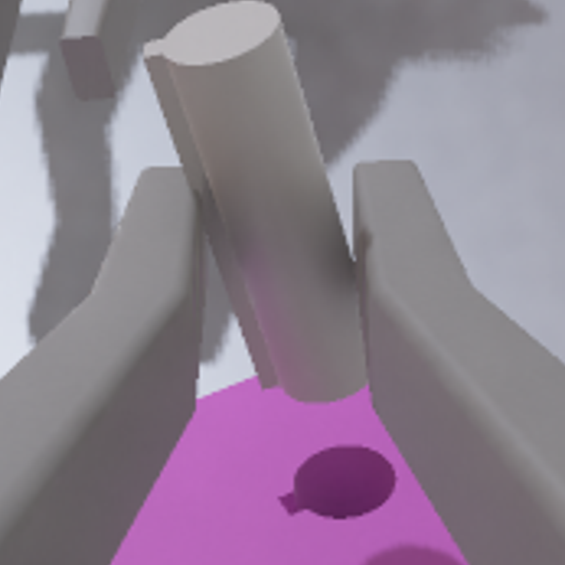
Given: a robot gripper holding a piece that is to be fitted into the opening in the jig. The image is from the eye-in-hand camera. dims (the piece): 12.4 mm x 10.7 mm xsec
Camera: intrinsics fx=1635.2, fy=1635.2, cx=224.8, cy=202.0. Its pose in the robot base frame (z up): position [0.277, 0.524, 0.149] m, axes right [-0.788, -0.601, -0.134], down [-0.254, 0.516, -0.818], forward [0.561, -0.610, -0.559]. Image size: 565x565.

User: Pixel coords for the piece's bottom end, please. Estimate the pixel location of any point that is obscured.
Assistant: (329, 367)
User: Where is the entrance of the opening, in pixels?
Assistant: (344, 481)
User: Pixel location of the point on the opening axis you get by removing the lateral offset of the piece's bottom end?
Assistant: (329, 367)
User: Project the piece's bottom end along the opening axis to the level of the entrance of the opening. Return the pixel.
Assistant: (344, 481)
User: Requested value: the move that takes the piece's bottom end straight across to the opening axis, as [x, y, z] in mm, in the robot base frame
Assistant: [0.0, 0.0, 0.0]
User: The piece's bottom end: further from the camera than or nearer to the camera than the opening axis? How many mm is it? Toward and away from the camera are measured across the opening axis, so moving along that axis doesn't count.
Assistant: 0.0 mm
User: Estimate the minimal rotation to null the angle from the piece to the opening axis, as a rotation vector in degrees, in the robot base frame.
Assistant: [5, -7, 0]
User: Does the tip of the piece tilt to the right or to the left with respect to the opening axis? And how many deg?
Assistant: 8° right
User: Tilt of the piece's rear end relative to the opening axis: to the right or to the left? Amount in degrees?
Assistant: 8° left
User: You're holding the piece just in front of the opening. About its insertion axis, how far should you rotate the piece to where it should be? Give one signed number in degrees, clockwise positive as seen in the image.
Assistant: -25°
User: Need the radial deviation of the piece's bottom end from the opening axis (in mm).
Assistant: 0.0
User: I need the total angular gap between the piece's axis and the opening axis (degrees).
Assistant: 8
